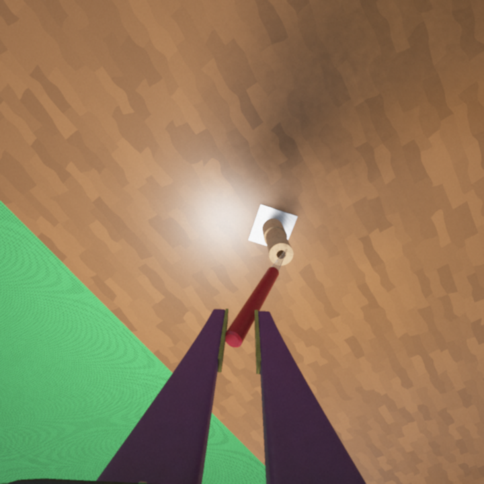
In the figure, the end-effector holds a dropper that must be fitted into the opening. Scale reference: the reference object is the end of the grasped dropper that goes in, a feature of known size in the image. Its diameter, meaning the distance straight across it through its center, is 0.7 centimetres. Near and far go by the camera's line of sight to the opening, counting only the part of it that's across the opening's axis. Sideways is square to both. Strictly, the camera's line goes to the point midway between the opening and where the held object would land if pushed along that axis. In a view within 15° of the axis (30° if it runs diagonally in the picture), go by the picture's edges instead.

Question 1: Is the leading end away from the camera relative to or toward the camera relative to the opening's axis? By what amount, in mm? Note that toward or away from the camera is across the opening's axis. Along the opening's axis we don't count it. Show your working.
Leading end at [286, 249], opening at [281, 254]
Gap along the axis ≈ 4.9 mm
Pushed straight in, it lands at [285, 247]
Its miss has a component of 5.1 px toward the camera
Scale that way ≈ 0.98 px/mm
Offset = 5.1 / 0.98 = 5.2 mm
=> 5.2 mm toward

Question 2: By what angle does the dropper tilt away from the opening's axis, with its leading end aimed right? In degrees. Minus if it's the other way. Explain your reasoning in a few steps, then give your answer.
Leading end at [286, 249]
50 mm back along its center line: [272, 272]
If it were straight, that would be at [297, 275]
The difference has a component of 22.0 px left
At about 1.39 px/mm, that's 22.0 / 1.39 = 15.8 mm
Its rear end leans asin(15.8 / 50) = 18° that way, so its leading end points right
=> 18

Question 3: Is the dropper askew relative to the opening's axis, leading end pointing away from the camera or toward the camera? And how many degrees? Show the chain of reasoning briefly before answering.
Leading end at [286, 249]
50 mm back along its center line: [272, 272]
If it were straight, that would be at [297, 275]
The difference has a component of 8.5 px toward the camera
At about 1.23 px/mm, that's 8.5 / 1.23 = 6.9 mm
Its rear end leans asin(6.9 / 50) = 8° that way, so its leading end points away from the camera
=> 8 degrees away

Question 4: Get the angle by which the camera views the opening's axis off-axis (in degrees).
24

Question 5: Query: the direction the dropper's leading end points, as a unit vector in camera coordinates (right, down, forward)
[0.36, -0.31, 0.88]

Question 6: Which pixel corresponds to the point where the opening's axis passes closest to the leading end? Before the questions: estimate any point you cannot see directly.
[281, 256]
